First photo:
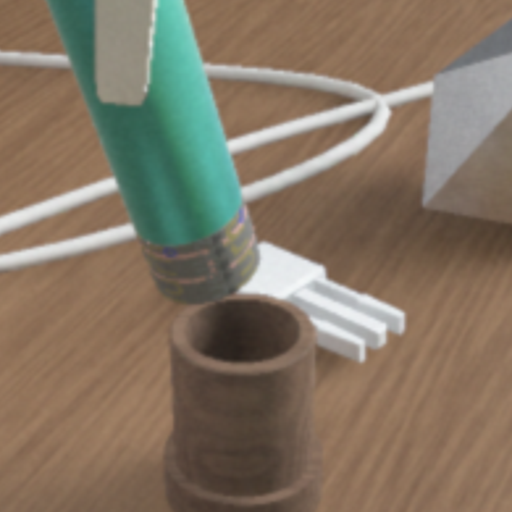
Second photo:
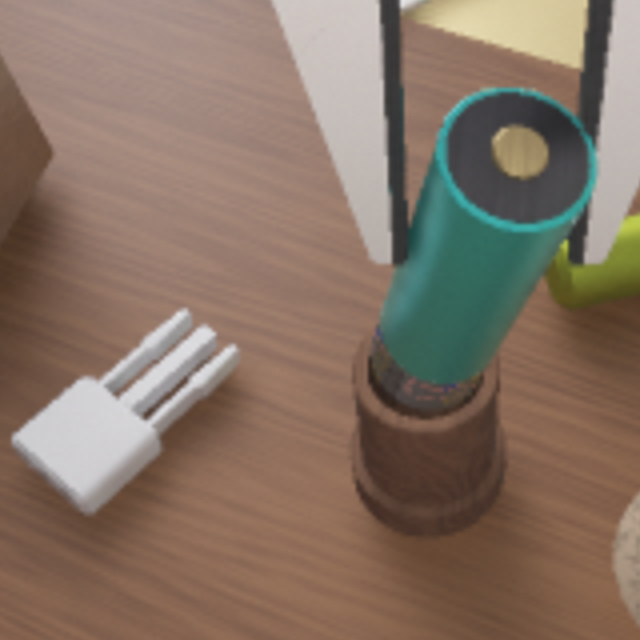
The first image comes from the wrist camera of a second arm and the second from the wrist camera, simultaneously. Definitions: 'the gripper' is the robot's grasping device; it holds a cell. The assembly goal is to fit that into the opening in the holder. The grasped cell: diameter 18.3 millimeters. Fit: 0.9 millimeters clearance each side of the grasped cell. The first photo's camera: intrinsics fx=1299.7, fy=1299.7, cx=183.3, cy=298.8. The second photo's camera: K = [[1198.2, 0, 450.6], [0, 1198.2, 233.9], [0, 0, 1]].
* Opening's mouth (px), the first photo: (242, 329)
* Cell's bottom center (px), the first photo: (207, 268)
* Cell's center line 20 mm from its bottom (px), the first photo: (175, 174)
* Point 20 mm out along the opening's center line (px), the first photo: (241, 228)
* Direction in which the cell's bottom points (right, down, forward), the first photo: [0.27, 0.72, 0.64]
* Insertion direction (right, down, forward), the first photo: [0.03, 0.84, 0.54]
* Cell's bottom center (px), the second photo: (427, 355)
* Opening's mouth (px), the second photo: (426, 367)
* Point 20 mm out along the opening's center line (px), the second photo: (424, 298)
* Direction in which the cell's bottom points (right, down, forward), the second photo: [-0.17, 0.43, 0.89]
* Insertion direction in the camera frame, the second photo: [0.00, 0.63, 0.78]
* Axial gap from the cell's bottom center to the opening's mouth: 12.6 mm
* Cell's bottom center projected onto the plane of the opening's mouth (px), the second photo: (428, 396)
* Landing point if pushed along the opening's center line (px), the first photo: (209, 331)
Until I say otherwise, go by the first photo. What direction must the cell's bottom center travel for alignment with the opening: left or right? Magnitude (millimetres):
5.7 mm right
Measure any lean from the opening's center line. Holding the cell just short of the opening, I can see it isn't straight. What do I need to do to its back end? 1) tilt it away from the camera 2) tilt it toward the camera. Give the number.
1
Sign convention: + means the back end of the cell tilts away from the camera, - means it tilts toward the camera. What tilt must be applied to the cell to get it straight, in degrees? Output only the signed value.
+9.5
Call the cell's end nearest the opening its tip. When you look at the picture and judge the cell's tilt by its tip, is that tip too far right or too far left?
The tip is too far right.
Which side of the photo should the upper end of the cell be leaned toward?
The right.
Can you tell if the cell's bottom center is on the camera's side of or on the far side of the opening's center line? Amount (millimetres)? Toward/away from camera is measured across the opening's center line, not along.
0.2 mm to the camera's side
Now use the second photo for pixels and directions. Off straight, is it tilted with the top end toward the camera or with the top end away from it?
Top toward
